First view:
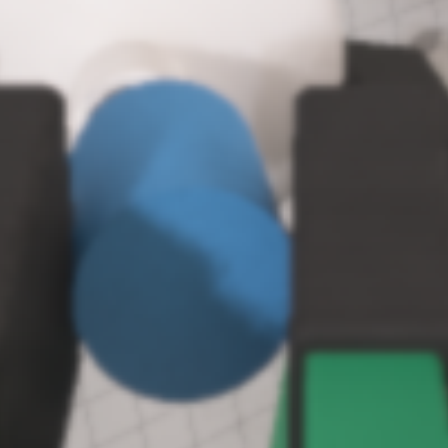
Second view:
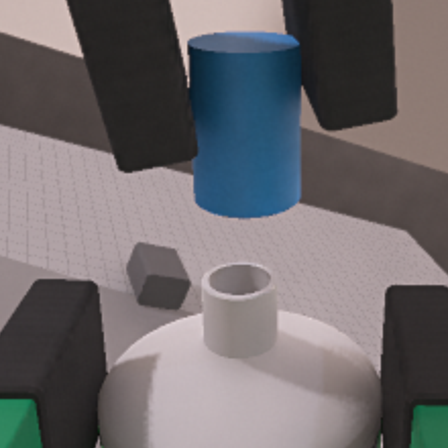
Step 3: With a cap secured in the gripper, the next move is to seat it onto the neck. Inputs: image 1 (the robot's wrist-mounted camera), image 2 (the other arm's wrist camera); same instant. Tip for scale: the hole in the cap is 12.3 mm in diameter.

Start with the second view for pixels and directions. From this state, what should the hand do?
Shift the cap 1.3 mm to the left and 1.7 mm toward the viewer. Then push it straight on.
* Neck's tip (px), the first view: [136, 135]
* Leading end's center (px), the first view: [163, 168]
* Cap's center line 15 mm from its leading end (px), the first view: [179, 250]
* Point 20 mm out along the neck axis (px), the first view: [152, 231]
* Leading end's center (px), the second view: [247, 197]
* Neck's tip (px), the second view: [239, 279]
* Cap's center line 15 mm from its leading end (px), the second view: [245, 93]
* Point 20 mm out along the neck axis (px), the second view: [236, 147]
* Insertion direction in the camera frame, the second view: [-0.01, 0.94, 0.35]
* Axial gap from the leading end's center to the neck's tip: 11.9 mm
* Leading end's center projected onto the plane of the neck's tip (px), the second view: [248, 273]
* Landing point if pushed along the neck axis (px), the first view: [153, 116]
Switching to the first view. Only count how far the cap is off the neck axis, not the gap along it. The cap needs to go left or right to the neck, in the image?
Left
